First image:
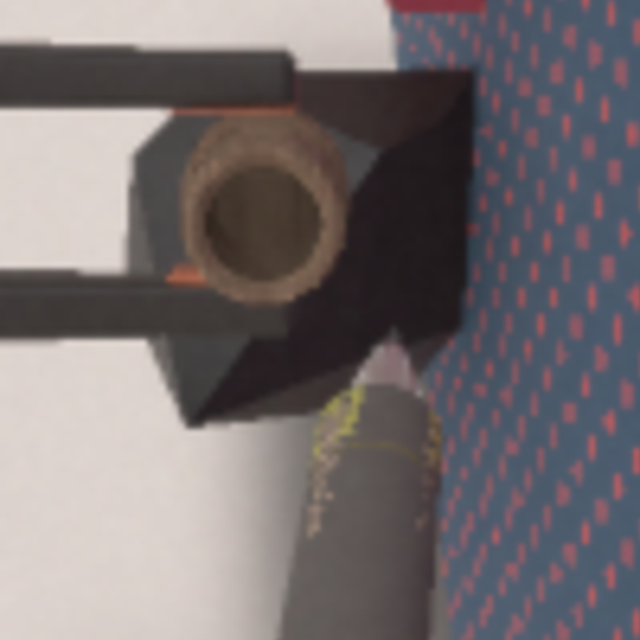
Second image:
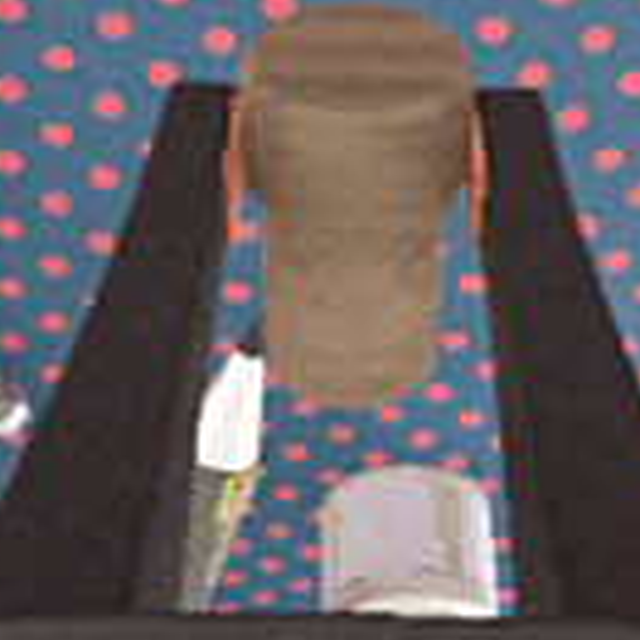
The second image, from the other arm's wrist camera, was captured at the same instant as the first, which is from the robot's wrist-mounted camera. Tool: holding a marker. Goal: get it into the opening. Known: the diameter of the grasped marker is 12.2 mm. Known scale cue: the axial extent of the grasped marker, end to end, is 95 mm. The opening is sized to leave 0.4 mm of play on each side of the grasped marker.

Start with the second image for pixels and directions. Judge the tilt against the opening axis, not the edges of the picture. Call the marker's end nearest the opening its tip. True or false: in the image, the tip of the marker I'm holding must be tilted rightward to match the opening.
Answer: False
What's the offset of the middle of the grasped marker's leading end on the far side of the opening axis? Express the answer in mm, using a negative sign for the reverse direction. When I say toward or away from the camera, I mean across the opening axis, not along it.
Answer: 14
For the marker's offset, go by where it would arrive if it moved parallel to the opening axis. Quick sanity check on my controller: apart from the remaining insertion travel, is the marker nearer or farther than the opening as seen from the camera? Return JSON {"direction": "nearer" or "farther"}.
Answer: {"direction": "farther"}
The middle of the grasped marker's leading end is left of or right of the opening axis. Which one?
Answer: left
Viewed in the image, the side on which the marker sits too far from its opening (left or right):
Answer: Left
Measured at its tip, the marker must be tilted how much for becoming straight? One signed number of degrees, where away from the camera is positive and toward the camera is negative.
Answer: -6°
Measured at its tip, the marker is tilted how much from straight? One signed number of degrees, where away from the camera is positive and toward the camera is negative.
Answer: +6°
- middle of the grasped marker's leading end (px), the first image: [393, 334]
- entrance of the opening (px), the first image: [263, 226]
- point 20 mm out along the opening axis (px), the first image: [261, 256]
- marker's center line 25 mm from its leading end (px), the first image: [377, 456]
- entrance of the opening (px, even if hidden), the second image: [351, 350]
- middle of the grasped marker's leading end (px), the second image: [261, 318]
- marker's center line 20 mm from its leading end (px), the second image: [221, 433]
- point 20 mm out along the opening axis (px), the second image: [349, 467]
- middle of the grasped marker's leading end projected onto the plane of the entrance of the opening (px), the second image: [259, 264]
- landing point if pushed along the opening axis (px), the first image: [388, 318]
